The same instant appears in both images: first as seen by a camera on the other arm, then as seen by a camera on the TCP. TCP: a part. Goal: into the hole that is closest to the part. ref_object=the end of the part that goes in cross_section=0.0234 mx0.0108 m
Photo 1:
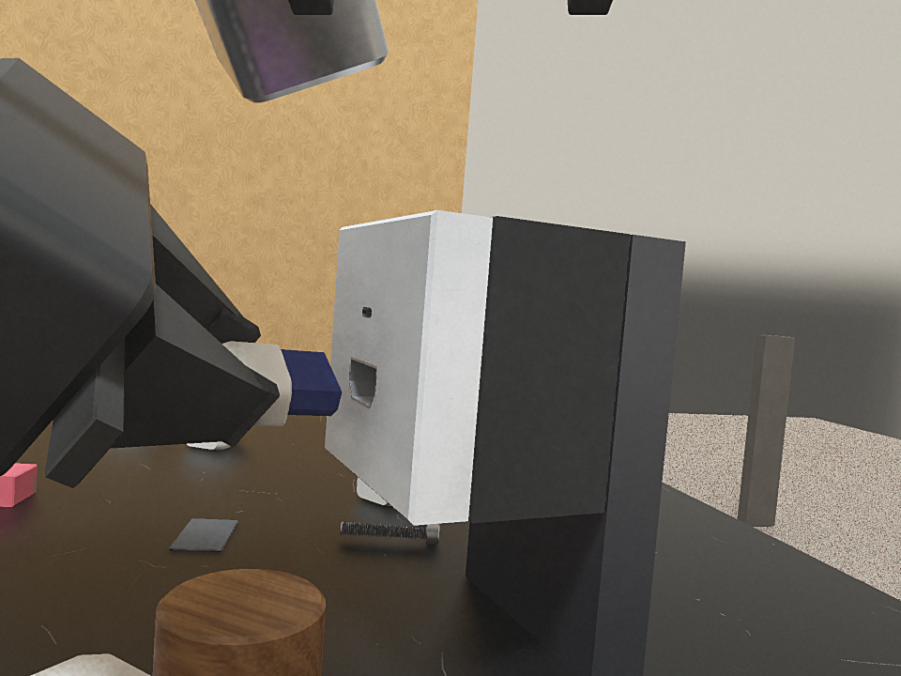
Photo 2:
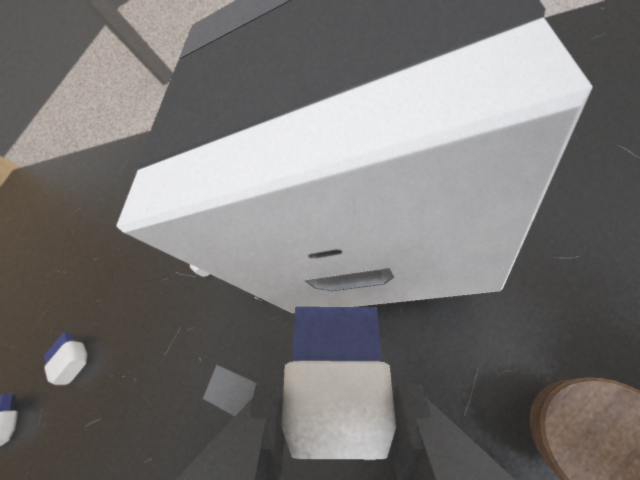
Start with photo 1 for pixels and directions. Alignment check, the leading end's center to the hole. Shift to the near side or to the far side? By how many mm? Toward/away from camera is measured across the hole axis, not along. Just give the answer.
near side, 6 mm
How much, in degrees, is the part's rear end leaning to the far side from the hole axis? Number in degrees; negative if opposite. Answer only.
-1.0
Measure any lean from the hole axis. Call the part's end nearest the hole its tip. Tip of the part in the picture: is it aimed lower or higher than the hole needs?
lower
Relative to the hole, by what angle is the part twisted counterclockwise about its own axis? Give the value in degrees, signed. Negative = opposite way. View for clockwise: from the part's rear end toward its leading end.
-22.8
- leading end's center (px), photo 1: (329, 386)
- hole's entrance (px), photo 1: (361, 382)
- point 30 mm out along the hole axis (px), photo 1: (260, 380)
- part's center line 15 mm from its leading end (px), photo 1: (280, 384)
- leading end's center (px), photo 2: (335, 311)
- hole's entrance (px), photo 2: (351, 281)
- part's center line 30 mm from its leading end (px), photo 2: (337, 430)
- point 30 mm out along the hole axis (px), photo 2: (357, 393)
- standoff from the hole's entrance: 8 mm
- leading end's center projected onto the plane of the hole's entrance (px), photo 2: (334, 286)
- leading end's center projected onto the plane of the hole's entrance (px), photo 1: (355, 386)
